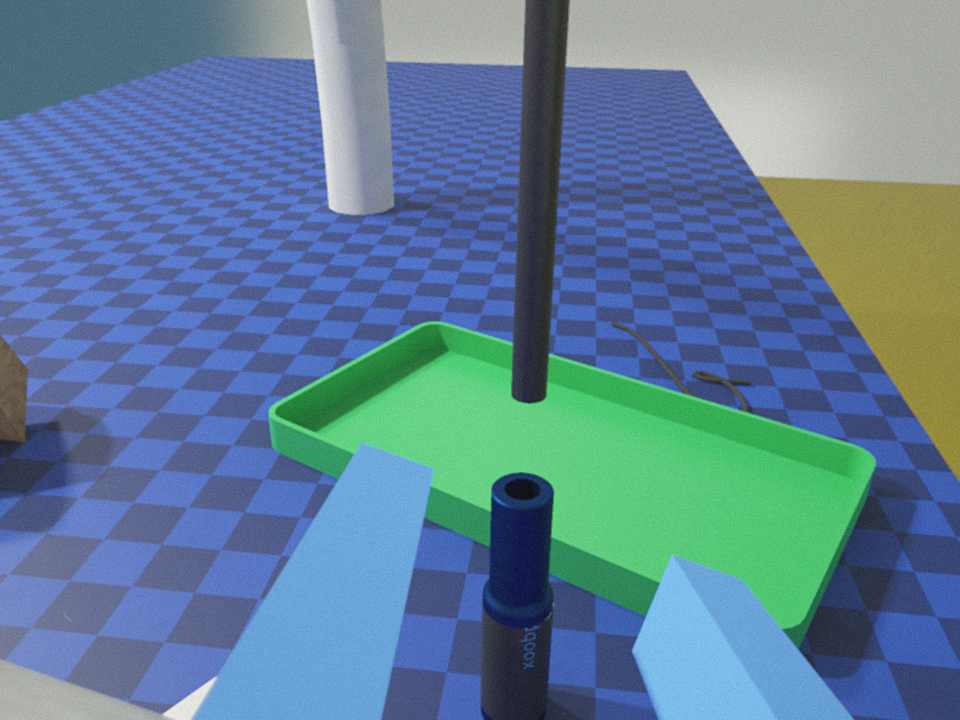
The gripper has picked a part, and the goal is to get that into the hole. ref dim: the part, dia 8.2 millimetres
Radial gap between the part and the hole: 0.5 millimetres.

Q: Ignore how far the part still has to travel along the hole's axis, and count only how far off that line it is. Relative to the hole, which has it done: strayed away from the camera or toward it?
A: toward
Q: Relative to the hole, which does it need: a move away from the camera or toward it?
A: away
